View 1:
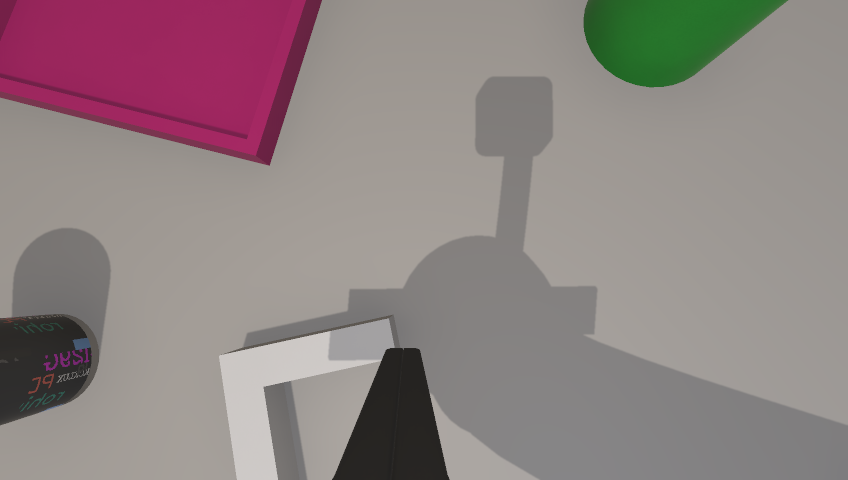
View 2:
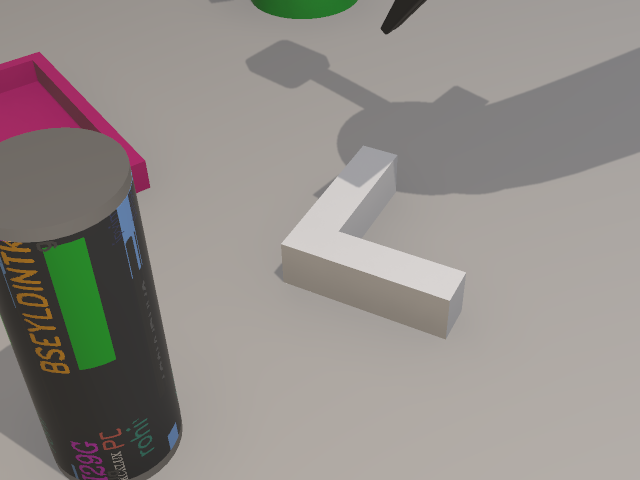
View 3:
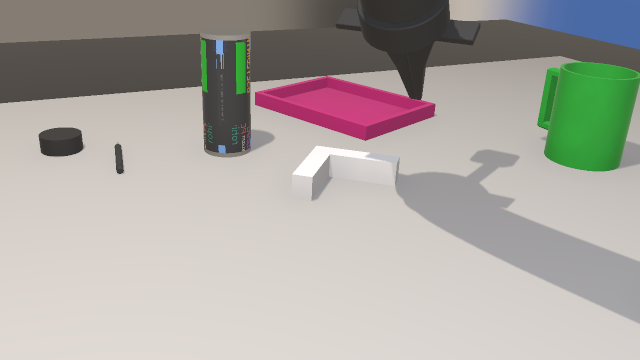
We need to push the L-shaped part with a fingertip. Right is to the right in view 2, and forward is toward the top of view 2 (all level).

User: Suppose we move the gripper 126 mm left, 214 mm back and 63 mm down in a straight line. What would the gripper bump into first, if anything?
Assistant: The can
